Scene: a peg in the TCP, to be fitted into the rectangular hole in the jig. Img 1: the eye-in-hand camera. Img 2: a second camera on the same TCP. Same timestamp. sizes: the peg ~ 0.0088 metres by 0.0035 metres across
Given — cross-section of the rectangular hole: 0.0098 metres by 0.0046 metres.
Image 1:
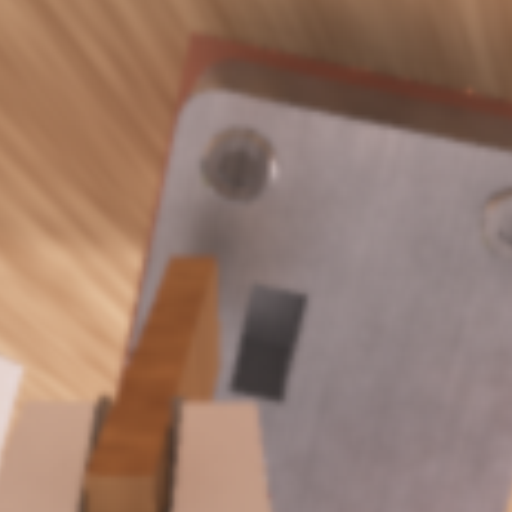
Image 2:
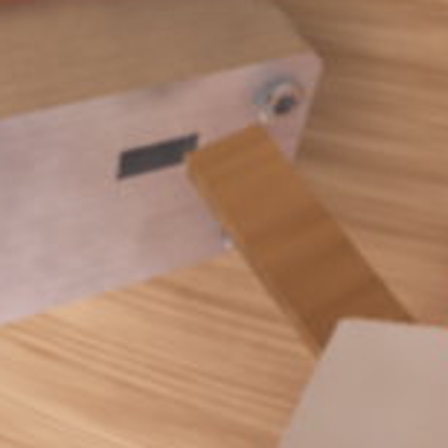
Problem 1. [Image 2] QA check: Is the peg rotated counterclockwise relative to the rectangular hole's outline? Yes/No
Yes

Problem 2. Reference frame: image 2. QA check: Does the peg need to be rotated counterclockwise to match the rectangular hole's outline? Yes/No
No

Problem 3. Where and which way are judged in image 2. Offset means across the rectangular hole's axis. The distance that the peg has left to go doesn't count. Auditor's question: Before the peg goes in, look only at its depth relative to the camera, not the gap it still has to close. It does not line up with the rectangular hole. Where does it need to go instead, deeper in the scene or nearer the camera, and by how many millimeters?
Deeper in the scene, 3.4 mm

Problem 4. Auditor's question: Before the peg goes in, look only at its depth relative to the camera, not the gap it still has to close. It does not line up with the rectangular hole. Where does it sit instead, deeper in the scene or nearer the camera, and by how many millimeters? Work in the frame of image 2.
Nearer the camera, 3.4 mm

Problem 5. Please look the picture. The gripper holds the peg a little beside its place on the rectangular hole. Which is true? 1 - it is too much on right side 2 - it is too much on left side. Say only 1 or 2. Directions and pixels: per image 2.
1

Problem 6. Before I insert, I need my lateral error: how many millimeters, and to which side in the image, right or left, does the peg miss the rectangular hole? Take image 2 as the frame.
6.3 mm, right

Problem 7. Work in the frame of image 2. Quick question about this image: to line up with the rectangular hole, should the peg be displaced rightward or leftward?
It should be displaced leftward.
